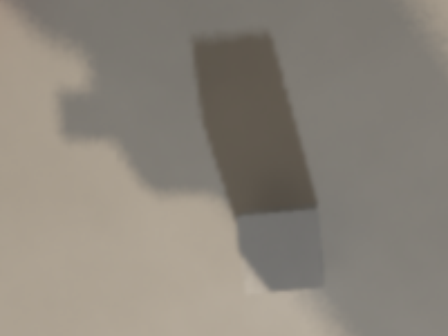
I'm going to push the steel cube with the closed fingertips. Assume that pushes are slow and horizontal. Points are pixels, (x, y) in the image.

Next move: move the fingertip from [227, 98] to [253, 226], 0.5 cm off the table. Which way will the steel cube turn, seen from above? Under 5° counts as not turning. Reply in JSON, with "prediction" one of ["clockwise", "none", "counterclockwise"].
{"prediction": "counterclockwise"}
